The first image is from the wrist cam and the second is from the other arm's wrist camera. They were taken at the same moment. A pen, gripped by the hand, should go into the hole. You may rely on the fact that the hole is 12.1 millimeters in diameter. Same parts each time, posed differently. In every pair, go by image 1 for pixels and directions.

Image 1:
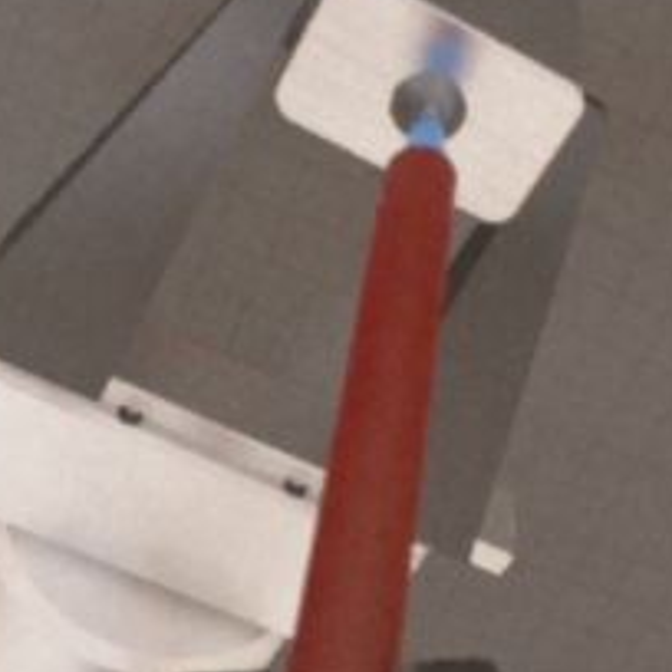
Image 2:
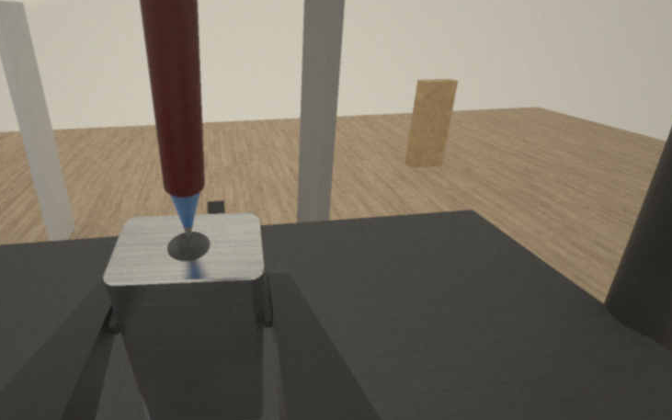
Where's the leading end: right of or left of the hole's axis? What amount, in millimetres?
Right, 0.5 mm
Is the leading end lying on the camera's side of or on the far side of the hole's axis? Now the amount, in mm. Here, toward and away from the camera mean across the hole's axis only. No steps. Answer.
Camera's side, 1.6 mm
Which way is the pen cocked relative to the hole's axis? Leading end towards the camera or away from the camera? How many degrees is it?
Towards, 7°
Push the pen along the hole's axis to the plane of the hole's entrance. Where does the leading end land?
[433, 99]
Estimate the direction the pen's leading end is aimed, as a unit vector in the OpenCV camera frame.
[0.02, -0.64, 0.77]

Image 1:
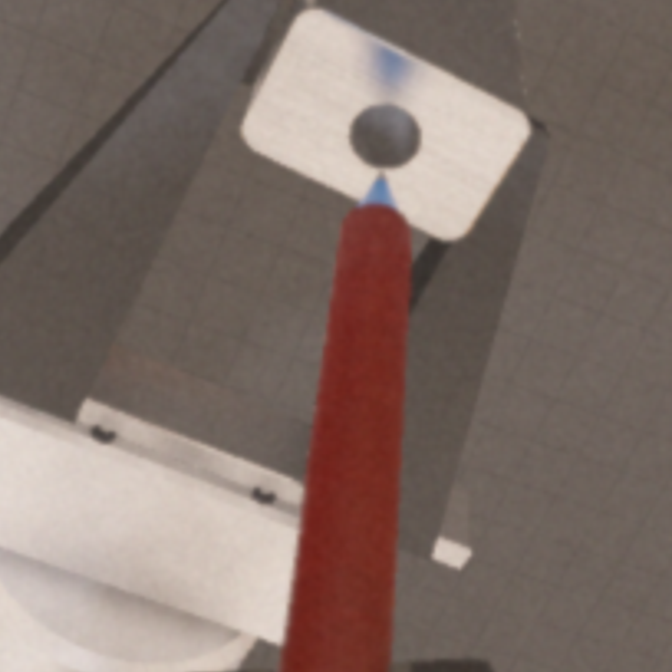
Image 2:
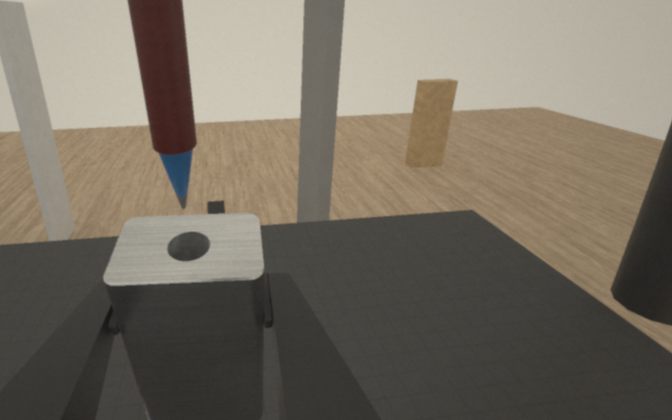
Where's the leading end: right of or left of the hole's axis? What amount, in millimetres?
0.0 mm
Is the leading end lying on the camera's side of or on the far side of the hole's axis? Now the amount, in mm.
0.0 mm
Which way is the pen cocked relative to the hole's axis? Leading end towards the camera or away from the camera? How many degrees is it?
0°
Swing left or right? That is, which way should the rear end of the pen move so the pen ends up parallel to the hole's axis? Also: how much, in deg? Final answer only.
0°
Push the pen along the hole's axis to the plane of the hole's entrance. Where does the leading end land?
[385, 137]
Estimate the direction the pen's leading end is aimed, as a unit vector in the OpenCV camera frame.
[-0.05, -0.54, 0.84]
